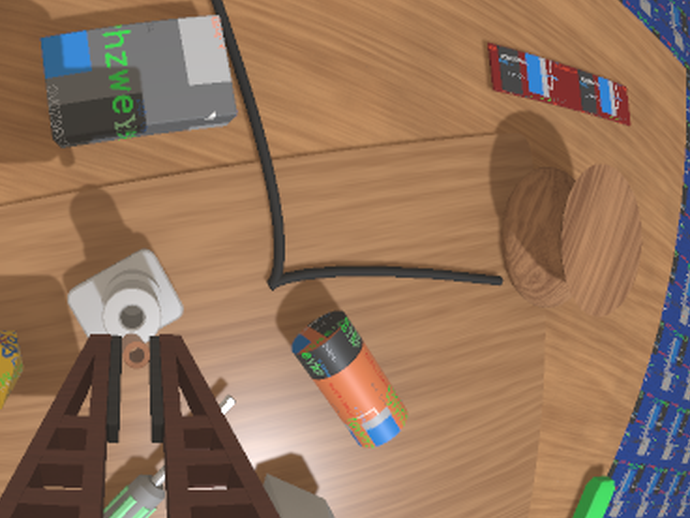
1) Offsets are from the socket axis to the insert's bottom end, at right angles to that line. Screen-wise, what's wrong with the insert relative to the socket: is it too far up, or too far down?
It's too far down on the screen.
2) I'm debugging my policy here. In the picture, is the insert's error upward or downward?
Downward
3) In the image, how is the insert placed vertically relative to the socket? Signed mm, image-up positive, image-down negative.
-1.4 mm
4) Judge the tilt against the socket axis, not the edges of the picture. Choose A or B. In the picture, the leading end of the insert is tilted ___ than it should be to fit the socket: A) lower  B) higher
A
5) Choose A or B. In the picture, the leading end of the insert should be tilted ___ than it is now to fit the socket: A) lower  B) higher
B
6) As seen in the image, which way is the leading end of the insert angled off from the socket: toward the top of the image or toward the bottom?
bottom
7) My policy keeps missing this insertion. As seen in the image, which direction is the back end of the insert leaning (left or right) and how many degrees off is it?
Right, 4 degrees
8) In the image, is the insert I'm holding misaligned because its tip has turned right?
No
